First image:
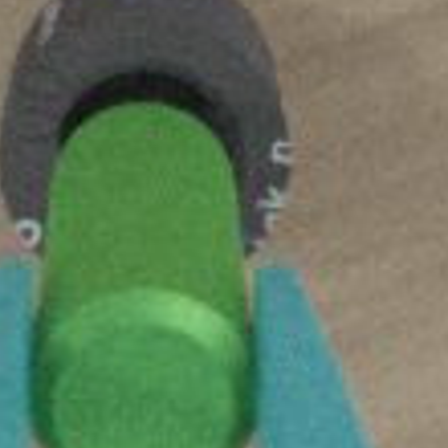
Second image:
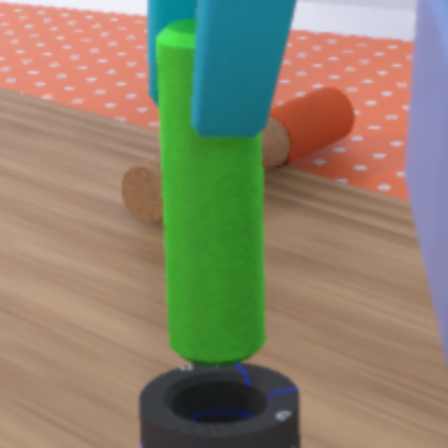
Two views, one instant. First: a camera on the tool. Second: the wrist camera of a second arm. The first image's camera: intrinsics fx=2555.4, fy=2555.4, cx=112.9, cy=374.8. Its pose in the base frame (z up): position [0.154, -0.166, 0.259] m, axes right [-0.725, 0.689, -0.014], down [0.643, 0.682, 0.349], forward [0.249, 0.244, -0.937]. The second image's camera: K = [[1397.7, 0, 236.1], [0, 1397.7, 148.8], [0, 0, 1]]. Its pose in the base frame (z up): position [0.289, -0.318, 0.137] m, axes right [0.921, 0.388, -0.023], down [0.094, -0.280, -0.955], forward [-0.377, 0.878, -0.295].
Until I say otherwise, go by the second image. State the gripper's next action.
It's lined up and straight, so guide it straight in.
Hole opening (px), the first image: [143, 160]
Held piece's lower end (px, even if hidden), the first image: [142, 186]
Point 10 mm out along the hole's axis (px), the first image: [143, 190]
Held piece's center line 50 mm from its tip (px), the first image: [143, 376]
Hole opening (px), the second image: [219, 396]
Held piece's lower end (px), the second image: [217, 350]
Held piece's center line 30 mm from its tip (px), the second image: [212, 183]
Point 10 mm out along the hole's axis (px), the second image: [217, 344]
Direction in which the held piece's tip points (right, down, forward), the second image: [0.03, 0.96, 0.29]
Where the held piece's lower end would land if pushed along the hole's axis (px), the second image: [219, 397]
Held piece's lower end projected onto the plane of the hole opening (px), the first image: [143, 160]
